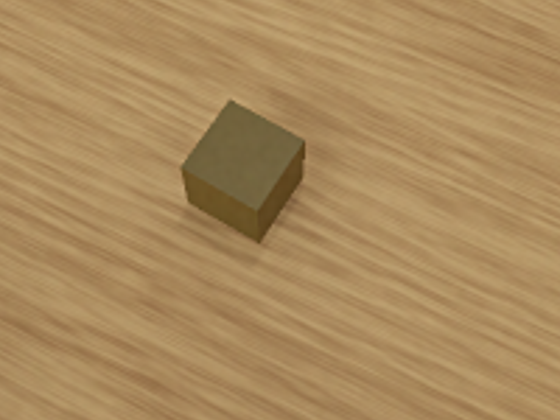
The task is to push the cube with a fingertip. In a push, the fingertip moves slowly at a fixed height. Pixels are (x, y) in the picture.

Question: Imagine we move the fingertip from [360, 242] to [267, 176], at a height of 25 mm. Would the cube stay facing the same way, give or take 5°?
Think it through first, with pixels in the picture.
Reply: In the picture, it goes mostly left.
The center of mass is at [244, 172]. Projected to the push's height, it's at [243, 159].
The push's line passes through the center of mass.
Pushing left, through the center of mass, slides it with almost no turn.
Answer: Yes.
